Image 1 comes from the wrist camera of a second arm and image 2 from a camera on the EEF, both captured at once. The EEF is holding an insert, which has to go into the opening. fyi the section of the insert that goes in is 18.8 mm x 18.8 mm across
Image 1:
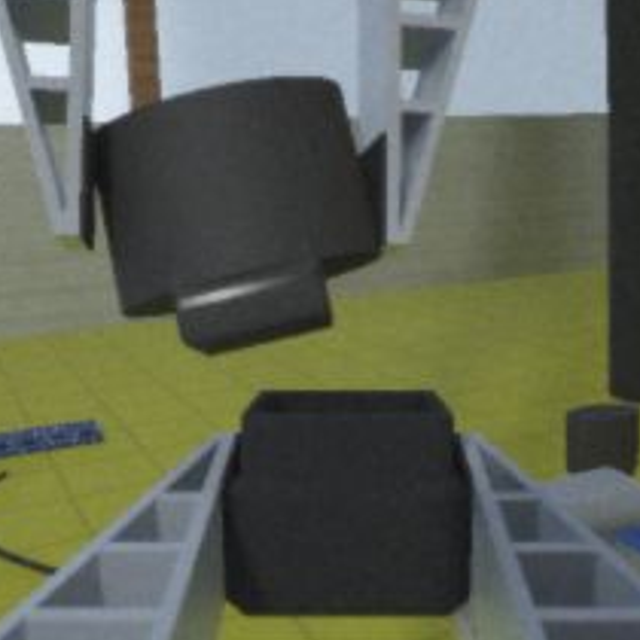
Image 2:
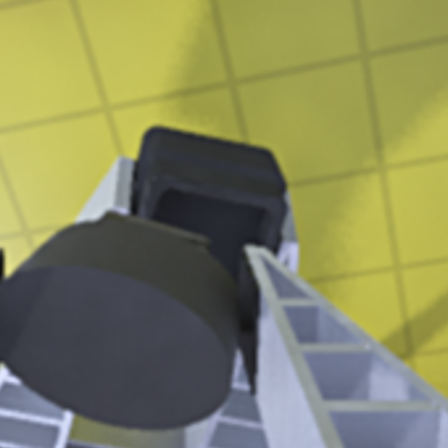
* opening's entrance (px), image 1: [347, 400]
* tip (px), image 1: [264, 336]
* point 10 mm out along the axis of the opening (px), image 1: [347, 325]
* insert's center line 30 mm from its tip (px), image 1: [217, 124]
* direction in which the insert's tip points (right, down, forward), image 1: [0.23, 0.96, -0.17]
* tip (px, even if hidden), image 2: [146, 272]
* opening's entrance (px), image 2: [205, 250]
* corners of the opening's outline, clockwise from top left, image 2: [162, 187], [276, 211], [245, 310], [136, 289]
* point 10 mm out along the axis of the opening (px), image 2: [209, 279]
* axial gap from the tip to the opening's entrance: 8.7 mm
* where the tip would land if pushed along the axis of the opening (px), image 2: [145, 247]
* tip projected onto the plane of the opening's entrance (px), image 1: [264, 402]
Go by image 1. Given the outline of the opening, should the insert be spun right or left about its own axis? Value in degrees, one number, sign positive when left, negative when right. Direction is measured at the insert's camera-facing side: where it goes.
0
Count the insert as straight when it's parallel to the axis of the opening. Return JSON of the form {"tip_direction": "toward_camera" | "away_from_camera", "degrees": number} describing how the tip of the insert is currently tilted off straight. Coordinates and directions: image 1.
{"tip_direction": "toward_camera", "degrees": 10}
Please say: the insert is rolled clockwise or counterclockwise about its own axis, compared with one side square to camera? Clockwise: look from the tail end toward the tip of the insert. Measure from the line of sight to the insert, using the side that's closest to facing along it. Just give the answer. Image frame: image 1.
clockwise
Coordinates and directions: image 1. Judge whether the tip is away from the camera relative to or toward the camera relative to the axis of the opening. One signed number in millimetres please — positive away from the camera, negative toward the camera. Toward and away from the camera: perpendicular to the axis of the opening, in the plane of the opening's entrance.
-1.3
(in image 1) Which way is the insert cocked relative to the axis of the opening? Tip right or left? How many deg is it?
right, 13°
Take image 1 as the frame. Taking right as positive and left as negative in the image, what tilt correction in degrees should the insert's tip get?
-13°
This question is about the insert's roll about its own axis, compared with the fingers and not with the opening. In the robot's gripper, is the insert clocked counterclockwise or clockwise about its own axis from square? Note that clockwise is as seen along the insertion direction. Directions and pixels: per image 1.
clockwise
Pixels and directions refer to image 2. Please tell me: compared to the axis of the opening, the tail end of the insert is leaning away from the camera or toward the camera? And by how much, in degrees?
toward, 13°
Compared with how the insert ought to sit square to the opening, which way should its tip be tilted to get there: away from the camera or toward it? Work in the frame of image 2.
Toward it
